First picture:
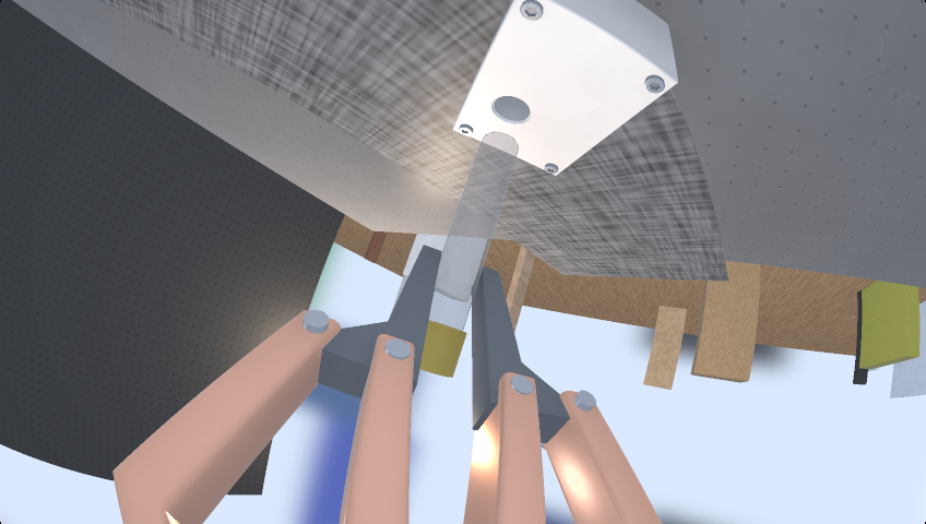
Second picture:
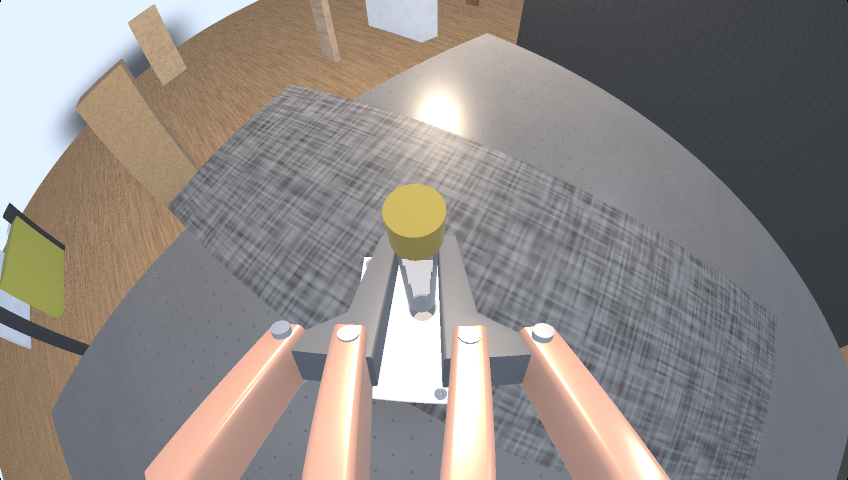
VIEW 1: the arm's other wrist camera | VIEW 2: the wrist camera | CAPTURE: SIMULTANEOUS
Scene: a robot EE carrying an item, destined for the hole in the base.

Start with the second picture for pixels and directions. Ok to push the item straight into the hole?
Yes. It's lined up and straight, so slide it straight in.
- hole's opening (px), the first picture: (511, 110)
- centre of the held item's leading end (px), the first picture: (501, 142)
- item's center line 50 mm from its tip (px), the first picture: (459, 270)
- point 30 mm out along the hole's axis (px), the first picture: (491, 172)
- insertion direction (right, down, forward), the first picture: [0.30, -0.93, 0.23]
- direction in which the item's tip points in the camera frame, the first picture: [0.30, -0.92, 0.24]
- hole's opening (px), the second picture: (422, 307)
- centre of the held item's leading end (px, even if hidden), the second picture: (421, 299)
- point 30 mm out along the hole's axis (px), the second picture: (420, 291)
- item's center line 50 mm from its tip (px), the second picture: (418, 259)
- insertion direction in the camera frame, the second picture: [0.02, 0.46, 0.89]
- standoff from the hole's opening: 17 mm
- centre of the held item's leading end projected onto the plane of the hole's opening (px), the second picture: (422, 308)
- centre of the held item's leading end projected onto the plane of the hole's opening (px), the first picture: (511, 110)
